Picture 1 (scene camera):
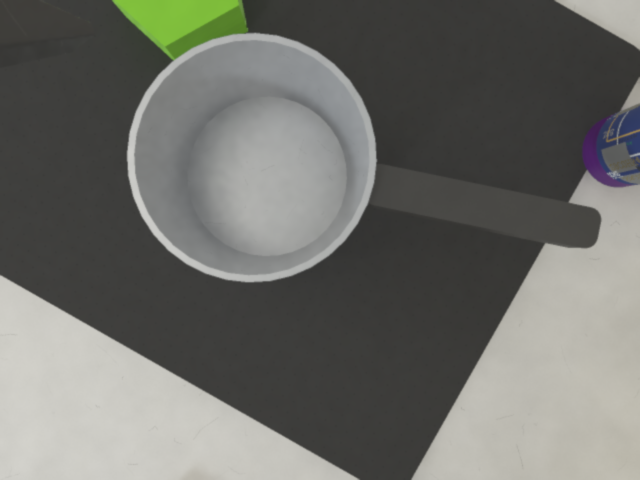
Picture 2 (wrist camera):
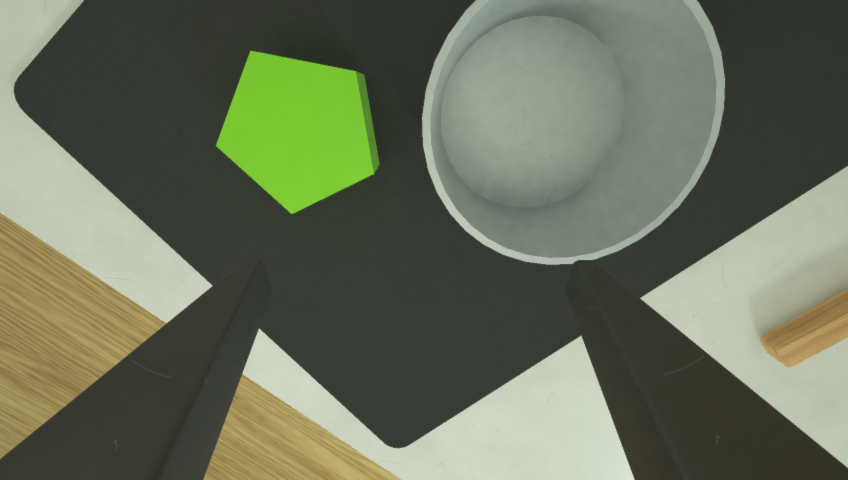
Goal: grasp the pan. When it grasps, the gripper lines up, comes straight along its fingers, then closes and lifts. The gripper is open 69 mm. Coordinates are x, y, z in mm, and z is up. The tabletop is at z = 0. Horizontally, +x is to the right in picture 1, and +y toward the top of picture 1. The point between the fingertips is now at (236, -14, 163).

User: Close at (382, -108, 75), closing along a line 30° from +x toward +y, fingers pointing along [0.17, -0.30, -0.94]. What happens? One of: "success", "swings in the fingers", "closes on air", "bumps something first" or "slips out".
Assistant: closes on air
